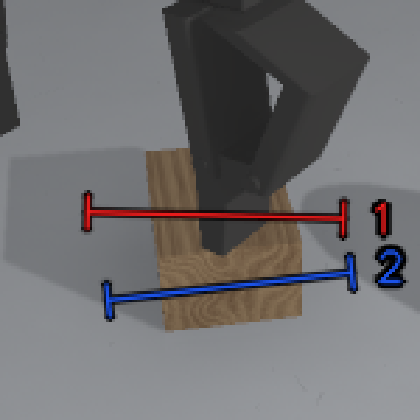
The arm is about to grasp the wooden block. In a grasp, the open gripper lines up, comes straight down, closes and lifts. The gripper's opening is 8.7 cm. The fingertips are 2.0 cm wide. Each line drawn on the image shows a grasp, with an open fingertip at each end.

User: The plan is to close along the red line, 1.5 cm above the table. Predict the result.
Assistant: It's held firmly, and lifts cleanly.
